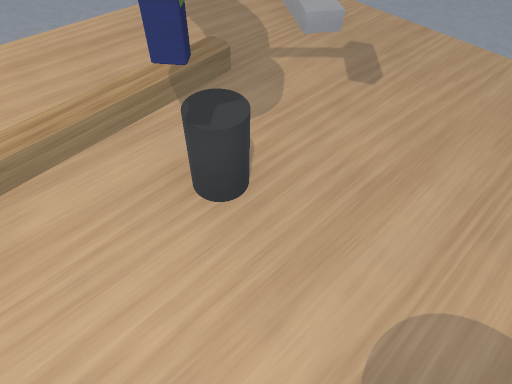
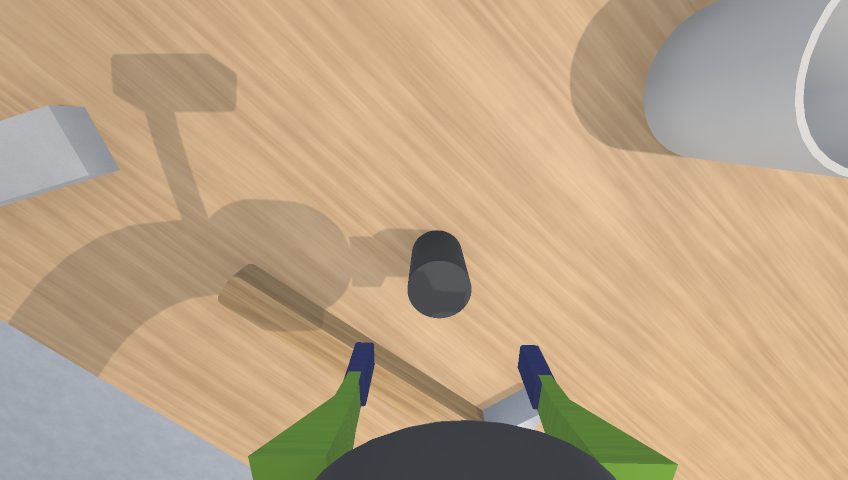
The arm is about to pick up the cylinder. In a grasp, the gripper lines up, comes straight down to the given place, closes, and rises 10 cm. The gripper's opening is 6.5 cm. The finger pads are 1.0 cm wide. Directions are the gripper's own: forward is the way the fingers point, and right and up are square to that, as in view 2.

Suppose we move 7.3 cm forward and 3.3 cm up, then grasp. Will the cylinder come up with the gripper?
No

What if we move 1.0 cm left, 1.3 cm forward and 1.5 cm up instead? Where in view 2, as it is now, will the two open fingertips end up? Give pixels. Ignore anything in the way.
(356, 309) and (494, 311)
